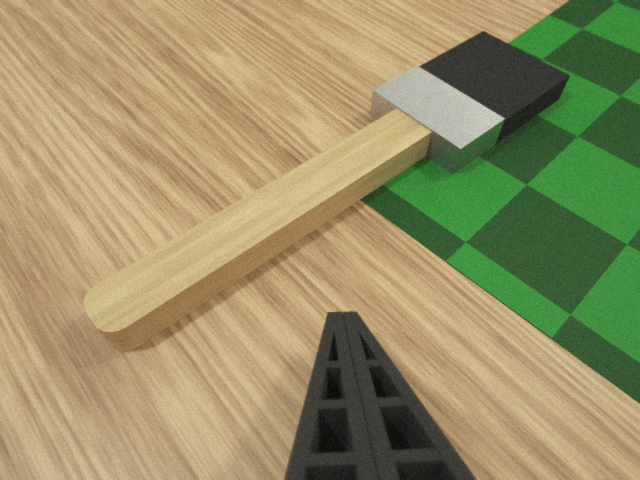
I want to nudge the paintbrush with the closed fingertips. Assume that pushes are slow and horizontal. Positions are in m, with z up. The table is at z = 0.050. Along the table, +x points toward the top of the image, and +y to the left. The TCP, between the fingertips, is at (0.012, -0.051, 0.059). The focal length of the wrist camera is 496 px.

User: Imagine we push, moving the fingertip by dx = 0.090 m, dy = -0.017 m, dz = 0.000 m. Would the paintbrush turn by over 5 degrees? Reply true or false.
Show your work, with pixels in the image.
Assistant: The push goes from (342, 332) to (379, 120).
In the image, it goes mostly up.
The center of mass is at (396, 140). Projected to the push's height, it's at (397, 135).
The push's line passes left of the center of mass.
Pushing up, left of the center of mass, turns it clockwise.
Answer: true

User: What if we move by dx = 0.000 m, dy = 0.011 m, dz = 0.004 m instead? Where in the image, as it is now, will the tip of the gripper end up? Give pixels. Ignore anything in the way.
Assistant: (304, 325)

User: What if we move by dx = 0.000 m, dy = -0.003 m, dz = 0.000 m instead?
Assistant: (351, 332)
